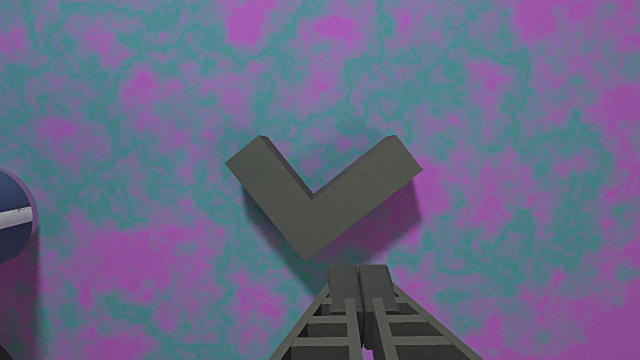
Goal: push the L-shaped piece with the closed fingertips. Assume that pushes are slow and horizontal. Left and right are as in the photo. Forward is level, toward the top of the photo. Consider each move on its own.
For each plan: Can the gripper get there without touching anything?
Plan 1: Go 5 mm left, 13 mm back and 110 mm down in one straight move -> No.
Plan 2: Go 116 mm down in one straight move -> No.
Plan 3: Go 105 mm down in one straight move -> No.
